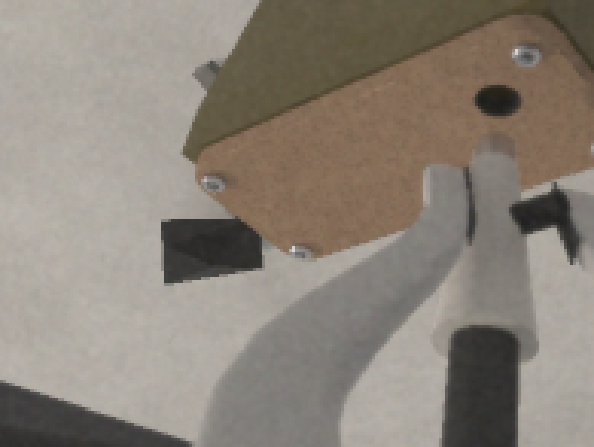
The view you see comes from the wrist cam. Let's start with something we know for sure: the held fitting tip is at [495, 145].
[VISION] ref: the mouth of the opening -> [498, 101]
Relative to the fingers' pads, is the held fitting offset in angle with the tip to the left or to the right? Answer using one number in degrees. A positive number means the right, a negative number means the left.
0
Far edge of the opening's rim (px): [497, 116]
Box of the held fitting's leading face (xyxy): [474, 131, 516, 158]
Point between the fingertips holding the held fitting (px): [508, 185]
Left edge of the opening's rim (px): [475, 99]
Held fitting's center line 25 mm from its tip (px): [488, 264]
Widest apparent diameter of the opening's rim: 45 px
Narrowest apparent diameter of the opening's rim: 30 px
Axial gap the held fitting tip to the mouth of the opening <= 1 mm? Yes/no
No
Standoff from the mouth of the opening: 10.8 mm
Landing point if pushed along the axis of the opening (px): [498, 101]
